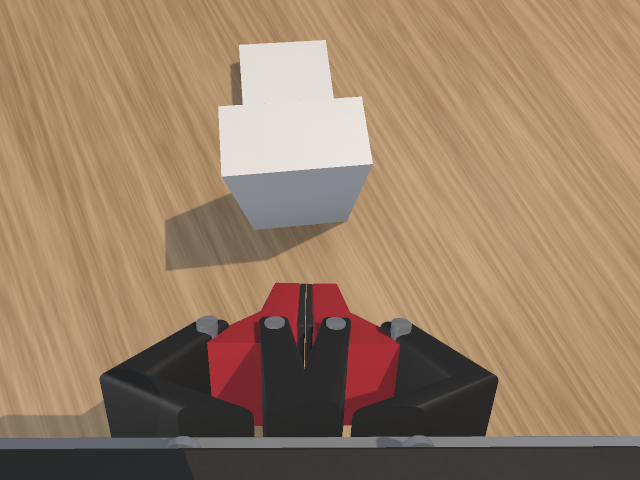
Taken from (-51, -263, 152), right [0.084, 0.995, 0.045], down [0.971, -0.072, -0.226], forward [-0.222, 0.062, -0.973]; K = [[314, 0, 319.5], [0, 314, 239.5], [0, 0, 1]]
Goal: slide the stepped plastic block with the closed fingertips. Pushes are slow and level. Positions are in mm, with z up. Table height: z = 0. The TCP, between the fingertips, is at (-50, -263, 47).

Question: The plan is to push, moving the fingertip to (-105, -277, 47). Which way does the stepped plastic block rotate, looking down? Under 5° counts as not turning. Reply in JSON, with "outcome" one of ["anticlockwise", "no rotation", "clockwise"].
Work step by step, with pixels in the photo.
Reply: The push goes from (305, 315) to (253, 162).
In the photo, it goes mostly up.
The center of mass is at (294, 149). Projected to the push's height, it's at (291, 116).
The push's line passes left of the center of mass.
Pushing up, left of the center of mass, turns it clockwise.
Answer: {"outcome": "clockwise"}

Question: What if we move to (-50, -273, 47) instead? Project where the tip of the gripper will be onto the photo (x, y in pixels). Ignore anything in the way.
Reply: (273, 318)

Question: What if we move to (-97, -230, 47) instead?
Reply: (385, 175)

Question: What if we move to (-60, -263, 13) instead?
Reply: (304, 292)
